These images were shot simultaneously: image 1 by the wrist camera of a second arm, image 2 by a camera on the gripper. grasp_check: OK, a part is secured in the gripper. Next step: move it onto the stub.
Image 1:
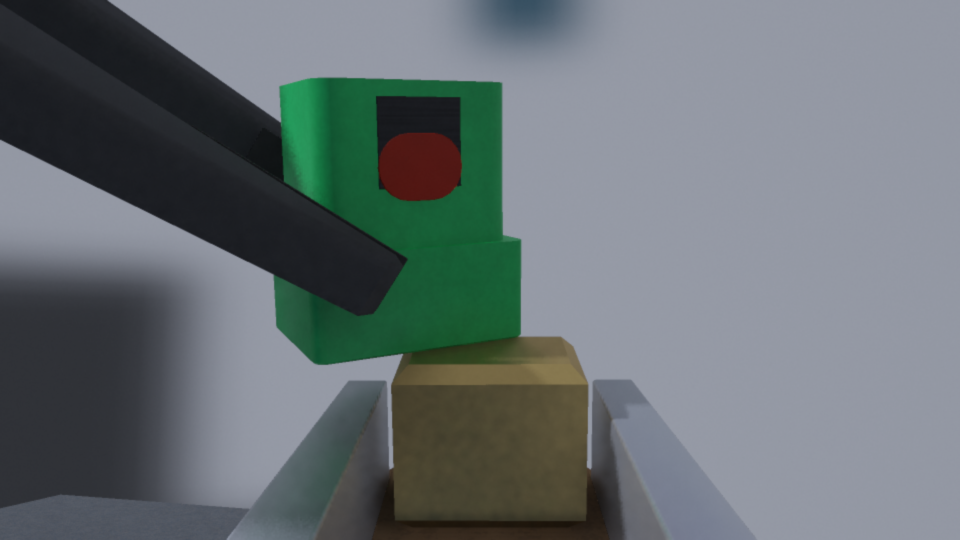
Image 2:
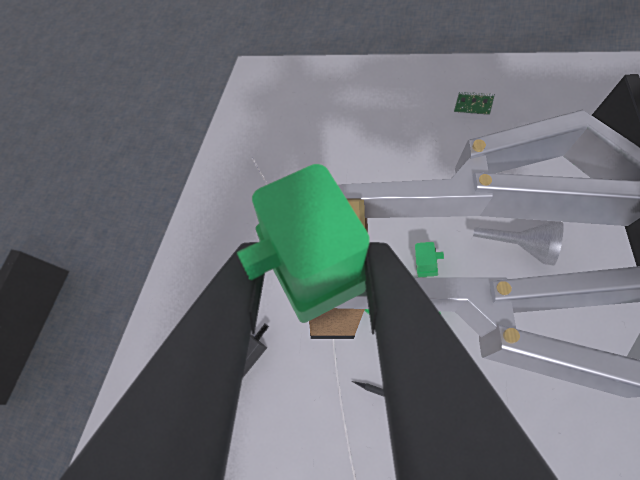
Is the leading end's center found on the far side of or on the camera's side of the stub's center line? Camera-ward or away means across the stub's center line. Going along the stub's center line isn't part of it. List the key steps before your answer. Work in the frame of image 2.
Image 2: leading end at (312, 267), stub at (340, 228)
Image 1: leading end at (395, 331), stub at (489, 349)
Let g be the gap along the axis, d the offset away from image 2's camera, and s the offset to the right in image 2
s ≈ -8.7 mm
In image 2 it looks -13.1 mm out along the axis: 0.43 g + 0.9 d + 0.07 s = -13.1
In image 1 it looks 2.7 mm out along the axis: 0.96 g - 0.01 d - 0.28 s = 2.7
Solving: g = 0.1 mm, d = -13.9 mm
So: Camera's side
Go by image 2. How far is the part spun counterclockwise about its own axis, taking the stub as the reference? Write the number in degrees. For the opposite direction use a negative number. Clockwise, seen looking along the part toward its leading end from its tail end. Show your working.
Across its leading end, its midline runs from (279, 283) to (343, 251)
Matched to the stub, that would run from (276, 267) to (348, 267)
So it's rolled about 28° counterclockwise
So: 28
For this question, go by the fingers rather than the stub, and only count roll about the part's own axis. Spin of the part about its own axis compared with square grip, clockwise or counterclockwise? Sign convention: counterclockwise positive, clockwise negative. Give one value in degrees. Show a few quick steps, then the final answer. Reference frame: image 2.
Across its leading end, its midline runs from (279, 283) to (343, 251)
Square in the fingers, that would run from (276, 267) to (348, 267)
So it's rolled about 28° counterclockwise
So: 28
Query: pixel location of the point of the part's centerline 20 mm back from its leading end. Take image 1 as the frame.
(392, 194)
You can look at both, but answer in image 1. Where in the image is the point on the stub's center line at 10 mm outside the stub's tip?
(489, 276)
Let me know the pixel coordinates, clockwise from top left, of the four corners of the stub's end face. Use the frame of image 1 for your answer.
(418, 337), (560, 336), (570, 364), (408, 364)
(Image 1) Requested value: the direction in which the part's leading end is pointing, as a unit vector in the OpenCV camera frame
[0.01, 0.98, 0.18]
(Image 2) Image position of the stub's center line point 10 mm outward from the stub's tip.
(341, 215)
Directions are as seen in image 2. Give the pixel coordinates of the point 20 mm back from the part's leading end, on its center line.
(310, 242)
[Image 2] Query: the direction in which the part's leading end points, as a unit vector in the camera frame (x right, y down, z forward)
[0.00, 0.38, 0.92]
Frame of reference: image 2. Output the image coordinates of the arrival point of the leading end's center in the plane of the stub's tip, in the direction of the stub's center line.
(312, 267)
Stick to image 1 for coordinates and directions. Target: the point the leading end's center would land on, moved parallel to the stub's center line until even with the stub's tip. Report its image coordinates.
(395, 332)
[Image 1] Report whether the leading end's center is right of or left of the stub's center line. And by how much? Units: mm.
13.0 mm left
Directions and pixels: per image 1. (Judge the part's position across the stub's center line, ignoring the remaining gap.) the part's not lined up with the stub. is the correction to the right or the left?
to the right
